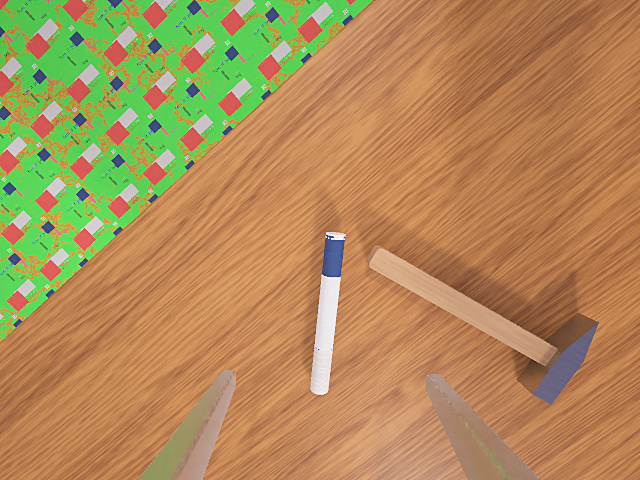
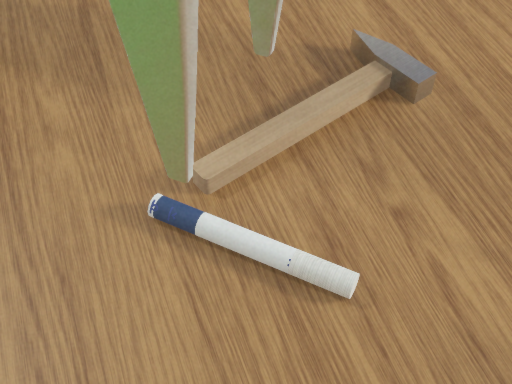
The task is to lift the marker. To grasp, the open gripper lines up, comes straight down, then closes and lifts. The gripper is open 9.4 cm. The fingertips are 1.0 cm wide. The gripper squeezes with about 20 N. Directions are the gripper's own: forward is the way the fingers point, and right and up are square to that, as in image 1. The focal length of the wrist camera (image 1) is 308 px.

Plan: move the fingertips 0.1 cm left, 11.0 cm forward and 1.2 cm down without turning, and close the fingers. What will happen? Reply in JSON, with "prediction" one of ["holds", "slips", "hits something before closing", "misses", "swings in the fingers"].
{"prediction": "holds"}
